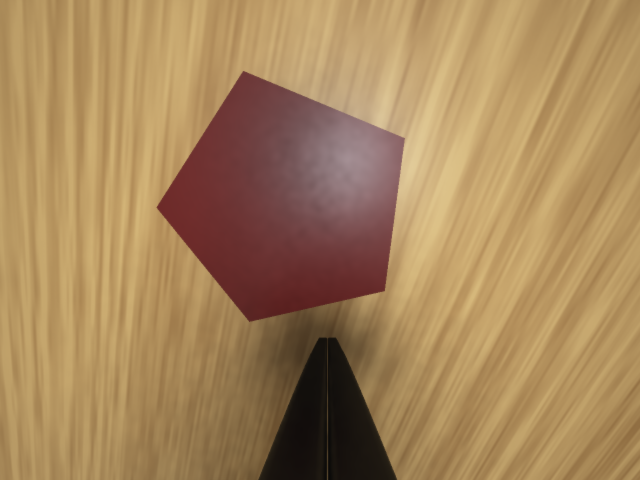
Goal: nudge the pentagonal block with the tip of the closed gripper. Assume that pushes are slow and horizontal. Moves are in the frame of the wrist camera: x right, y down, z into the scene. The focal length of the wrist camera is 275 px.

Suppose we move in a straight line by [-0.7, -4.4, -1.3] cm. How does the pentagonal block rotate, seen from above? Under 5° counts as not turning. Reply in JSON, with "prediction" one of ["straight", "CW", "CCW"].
{"prediction": "straight"}

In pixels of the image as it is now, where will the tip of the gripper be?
[313, 258]
